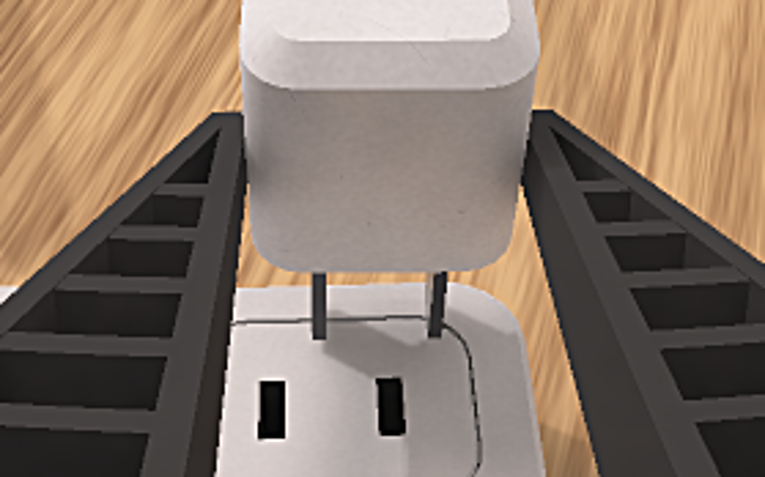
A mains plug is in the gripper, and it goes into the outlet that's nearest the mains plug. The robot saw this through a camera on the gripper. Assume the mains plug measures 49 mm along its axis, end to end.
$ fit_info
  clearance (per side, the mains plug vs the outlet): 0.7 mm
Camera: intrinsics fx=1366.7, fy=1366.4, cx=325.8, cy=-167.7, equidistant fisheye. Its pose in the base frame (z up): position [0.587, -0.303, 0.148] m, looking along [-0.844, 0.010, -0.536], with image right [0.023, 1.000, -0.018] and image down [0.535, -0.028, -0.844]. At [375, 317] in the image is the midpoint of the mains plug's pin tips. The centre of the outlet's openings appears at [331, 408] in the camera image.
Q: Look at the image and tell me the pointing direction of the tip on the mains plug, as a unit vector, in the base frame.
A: [-0.05, -0.02, -1.00]
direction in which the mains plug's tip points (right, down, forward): [0.00, 0.82, 0.58]
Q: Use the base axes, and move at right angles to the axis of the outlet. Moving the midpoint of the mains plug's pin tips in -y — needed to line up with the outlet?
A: yes
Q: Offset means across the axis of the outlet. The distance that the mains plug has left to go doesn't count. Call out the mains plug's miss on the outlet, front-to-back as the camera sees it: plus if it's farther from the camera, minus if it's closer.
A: +11.4 mm
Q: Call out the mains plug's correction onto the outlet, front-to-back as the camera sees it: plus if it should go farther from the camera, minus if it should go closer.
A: -11.4 mm
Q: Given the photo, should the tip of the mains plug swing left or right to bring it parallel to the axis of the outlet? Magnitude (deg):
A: right, 1 deg
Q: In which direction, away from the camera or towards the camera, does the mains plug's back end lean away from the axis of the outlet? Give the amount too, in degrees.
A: towards, 3 deg
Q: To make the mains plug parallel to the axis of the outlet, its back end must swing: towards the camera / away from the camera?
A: away
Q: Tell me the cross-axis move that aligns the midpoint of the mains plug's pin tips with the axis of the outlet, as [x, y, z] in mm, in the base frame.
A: [11.3, -5.3, 0.0]
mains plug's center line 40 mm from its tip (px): [387, 68]
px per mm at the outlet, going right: 9.4
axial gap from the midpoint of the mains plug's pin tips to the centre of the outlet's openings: 1.3 mm
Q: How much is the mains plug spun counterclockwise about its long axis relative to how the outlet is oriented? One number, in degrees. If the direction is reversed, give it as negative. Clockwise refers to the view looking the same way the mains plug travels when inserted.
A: -1
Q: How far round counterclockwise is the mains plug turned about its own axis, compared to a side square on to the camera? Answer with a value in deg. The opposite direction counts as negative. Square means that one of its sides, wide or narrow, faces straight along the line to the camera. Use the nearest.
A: +4
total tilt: 3 deg
